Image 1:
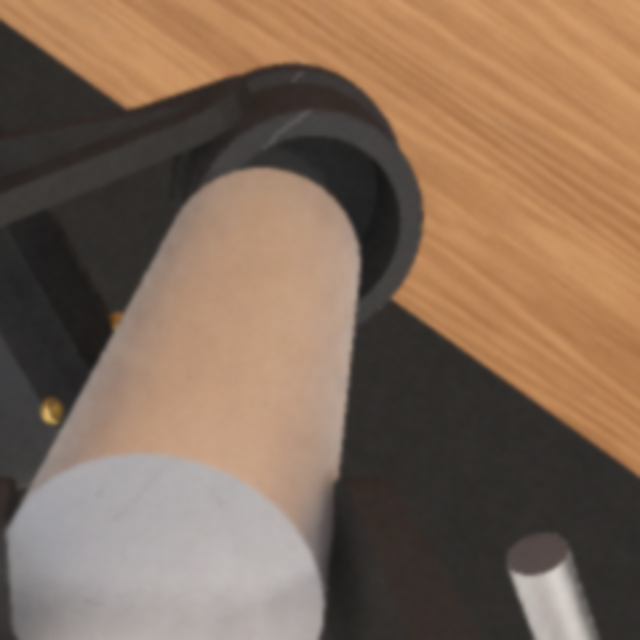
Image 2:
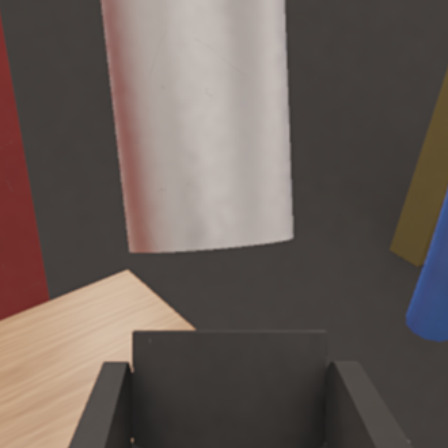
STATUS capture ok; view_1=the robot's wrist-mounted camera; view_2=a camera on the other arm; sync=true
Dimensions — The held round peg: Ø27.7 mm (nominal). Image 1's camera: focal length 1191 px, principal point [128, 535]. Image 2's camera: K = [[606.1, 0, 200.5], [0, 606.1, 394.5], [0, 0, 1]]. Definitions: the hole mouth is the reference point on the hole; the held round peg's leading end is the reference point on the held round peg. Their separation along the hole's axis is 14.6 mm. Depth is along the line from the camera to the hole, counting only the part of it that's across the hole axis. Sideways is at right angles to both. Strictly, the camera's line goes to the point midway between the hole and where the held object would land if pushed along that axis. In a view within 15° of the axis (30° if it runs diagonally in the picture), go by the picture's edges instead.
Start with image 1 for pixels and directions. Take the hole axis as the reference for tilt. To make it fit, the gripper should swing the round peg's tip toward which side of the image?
Left
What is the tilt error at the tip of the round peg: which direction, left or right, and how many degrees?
Right, 11.1°
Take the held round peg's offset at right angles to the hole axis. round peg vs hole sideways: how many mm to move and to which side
8 mm, right
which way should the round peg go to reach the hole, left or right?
right
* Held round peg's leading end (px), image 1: [260, 266]
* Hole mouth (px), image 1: [306, 232]
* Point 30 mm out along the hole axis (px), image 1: [337, 301]
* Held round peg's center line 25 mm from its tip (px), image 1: [239, 333]
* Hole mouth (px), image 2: [228, 329]
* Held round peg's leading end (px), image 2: [210, 243]
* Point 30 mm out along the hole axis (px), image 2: [229, 162]
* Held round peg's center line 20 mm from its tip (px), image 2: [201, 116]
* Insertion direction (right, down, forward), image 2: [0.00, 0.99, 0.11]
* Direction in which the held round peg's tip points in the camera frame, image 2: [0.08, 0.95, 0.29]
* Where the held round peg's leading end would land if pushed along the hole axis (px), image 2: [210, 329]
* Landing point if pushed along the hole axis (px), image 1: [251, 235]
